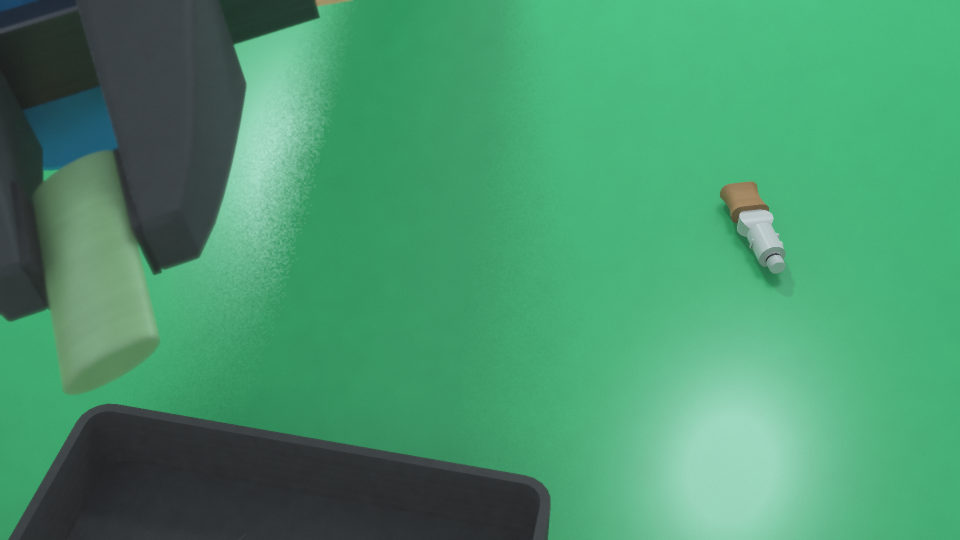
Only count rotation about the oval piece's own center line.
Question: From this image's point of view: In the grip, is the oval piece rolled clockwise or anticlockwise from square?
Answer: anticlockwise

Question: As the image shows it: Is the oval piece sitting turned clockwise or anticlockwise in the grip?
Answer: anticlockwise

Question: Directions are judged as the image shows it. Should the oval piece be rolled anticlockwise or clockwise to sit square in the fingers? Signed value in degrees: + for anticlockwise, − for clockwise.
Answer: -17
